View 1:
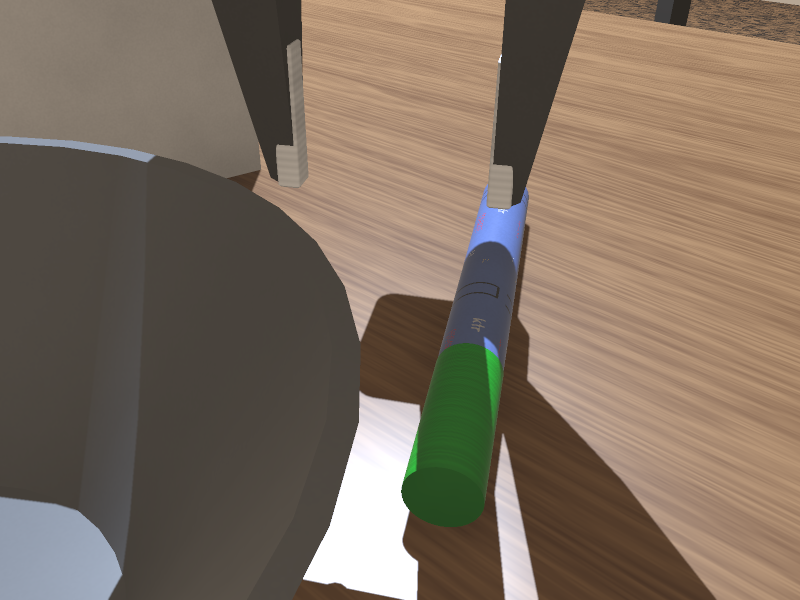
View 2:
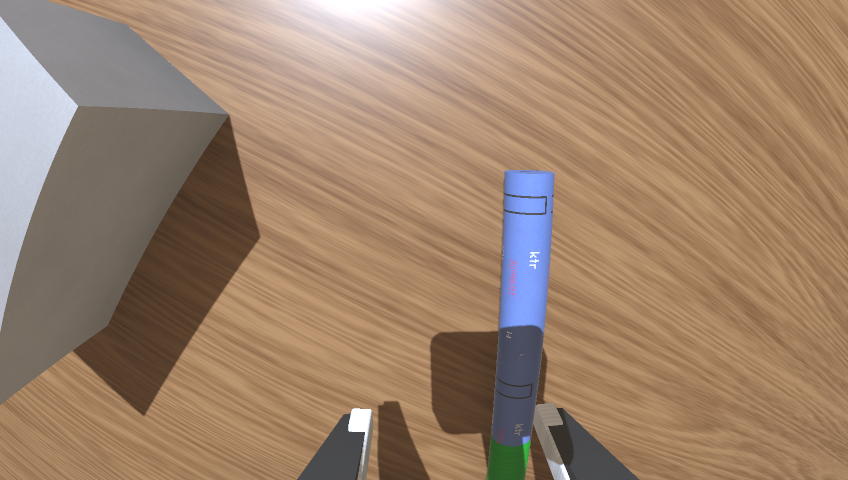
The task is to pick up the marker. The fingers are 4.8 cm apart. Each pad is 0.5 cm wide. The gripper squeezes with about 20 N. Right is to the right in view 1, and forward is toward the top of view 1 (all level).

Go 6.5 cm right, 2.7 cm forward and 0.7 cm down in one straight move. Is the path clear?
Yes.
